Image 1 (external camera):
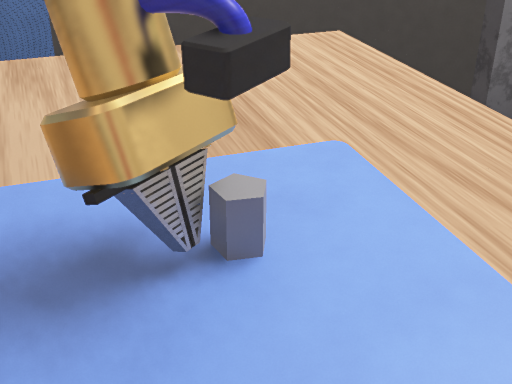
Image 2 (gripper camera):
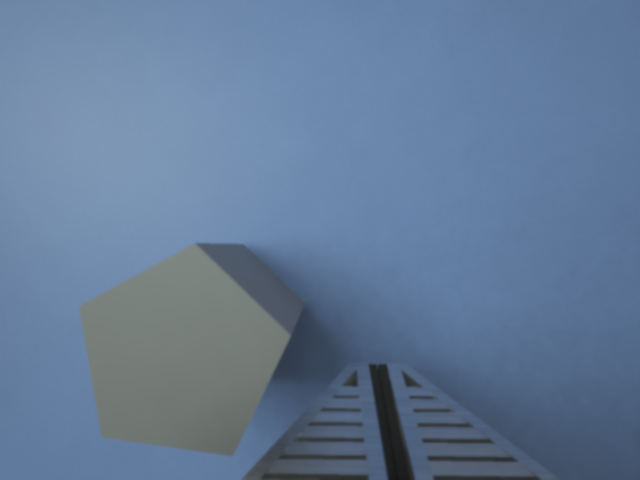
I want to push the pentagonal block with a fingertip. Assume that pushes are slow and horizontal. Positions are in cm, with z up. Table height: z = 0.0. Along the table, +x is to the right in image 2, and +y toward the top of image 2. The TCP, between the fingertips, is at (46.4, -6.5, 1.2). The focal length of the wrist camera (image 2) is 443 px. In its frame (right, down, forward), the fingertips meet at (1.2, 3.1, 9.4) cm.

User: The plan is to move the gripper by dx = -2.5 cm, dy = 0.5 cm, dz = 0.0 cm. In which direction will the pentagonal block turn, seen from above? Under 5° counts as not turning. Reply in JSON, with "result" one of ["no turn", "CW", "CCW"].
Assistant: {"result": "CW"}
